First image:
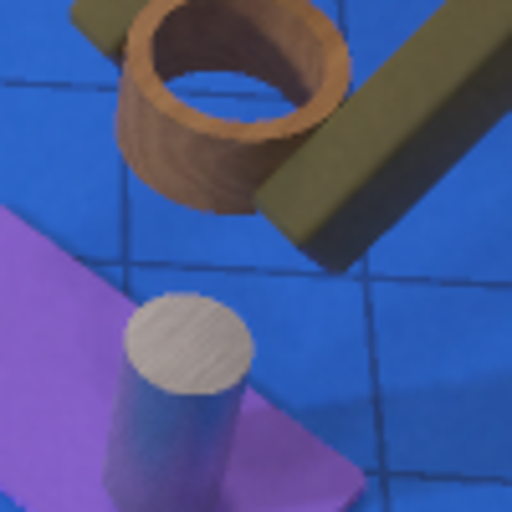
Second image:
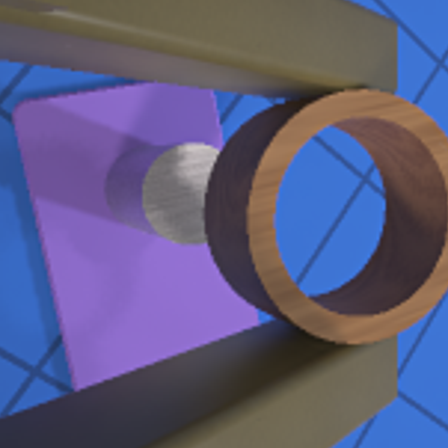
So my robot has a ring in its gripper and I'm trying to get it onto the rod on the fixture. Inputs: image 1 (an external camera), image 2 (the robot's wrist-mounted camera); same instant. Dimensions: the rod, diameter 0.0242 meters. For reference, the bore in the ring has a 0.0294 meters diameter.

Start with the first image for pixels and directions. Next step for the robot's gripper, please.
It's lined up and straight, so push it straight on.
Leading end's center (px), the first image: (223, 133)
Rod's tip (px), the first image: (188, 343)
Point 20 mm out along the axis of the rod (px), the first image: (201, 277)
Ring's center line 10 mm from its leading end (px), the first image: (230, 94)
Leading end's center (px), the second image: (310, 209)
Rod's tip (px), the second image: (193, 194)
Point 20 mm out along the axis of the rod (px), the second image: (221, 198)
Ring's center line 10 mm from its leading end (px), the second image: (337, 212)
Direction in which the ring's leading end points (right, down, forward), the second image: [-0.50, 0.00, 0.87]
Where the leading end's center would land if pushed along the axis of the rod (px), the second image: (201, 194)
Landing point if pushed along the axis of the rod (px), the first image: (180, 347)
